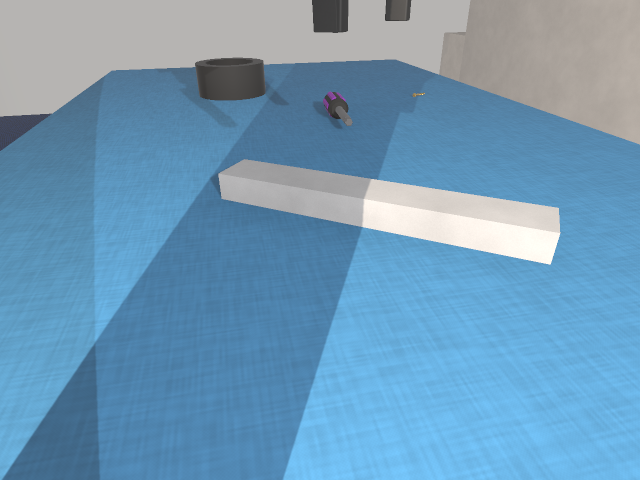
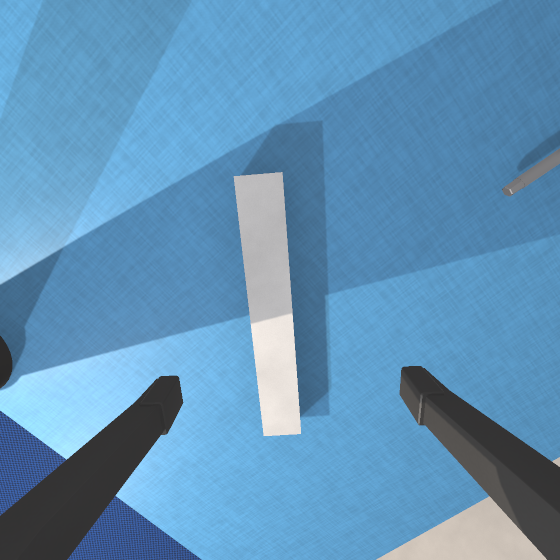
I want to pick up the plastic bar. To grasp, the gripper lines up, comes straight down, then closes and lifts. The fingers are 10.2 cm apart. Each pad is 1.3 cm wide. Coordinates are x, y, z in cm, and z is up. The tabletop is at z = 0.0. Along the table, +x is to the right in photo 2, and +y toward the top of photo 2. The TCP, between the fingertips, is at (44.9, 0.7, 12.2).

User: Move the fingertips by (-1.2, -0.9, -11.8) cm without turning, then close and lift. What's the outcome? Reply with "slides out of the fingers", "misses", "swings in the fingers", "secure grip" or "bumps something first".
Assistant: secure grip

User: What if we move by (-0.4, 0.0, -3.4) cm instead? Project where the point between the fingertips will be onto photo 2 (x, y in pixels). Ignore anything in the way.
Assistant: (281, 348)

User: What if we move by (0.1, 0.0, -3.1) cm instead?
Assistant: (289, 351)

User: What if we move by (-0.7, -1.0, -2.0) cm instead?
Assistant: (275, 378)

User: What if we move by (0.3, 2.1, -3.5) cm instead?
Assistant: (294, 314)
